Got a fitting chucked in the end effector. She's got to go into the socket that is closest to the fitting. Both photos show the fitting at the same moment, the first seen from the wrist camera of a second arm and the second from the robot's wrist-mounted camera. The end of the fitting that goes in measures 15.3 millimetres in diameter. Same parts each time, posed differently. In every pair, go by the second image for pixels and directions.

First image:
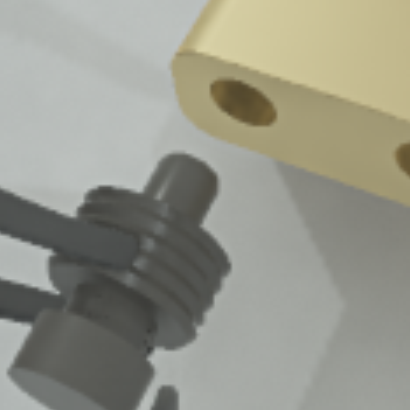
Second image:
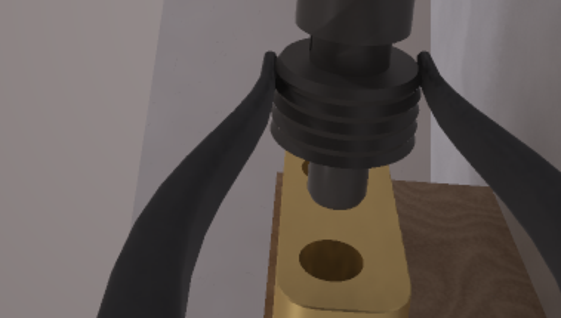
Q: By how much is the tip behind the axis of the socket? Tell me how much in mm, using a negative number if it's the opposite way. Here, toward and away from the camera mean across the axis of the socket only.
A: -3
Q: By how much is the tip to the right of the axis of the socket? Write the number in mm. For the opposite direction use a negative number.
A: 0
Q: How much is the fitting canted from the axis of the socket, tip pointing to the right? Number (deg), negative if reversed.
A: 0
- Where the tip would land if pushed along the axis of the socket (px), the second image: (329, 265)

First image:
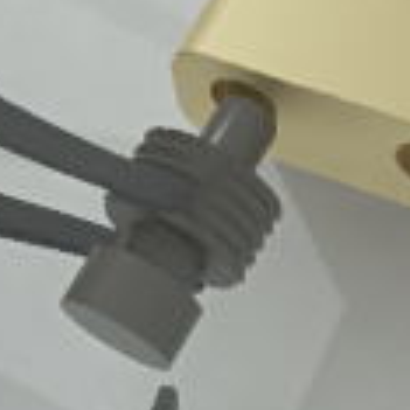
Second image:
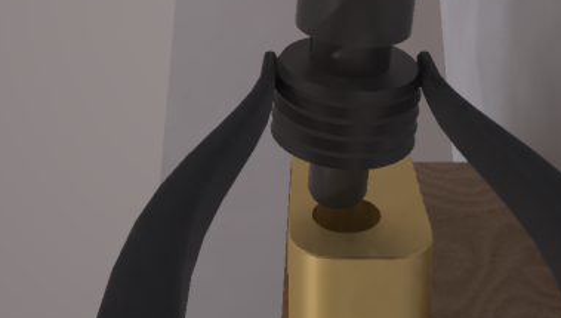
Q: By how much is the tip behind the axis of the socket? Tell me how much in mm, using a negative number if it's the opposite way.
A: 4
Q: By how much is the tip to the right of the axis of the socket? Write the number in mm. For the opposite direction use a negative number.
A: -3
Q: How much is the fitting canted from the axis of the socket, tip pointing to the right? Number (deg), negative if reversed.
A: -5
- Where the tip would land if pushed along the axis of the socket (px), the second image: (336, 205)

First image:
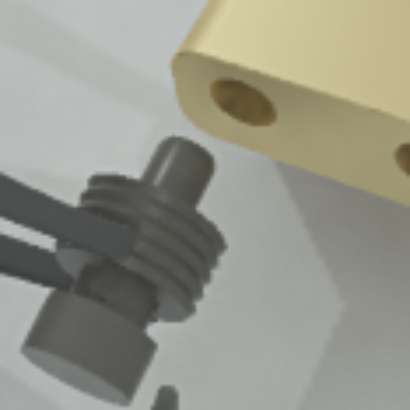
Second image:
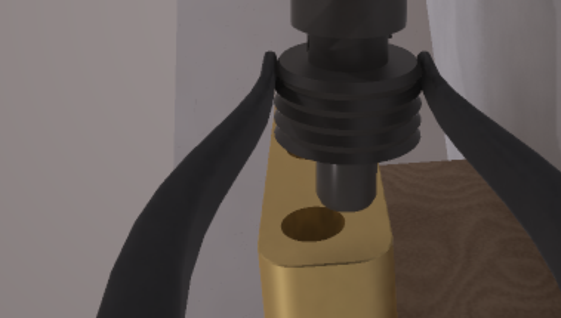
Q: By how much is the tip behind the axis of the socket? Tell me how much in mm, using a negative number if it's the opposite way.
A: -9
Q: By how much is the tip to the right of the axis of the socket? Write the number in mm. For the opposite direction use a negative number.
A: 9
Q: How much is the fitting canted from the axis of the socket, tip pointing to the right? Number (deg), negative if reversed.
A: -4
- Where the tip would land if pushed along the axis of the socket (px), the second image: (349, 240)
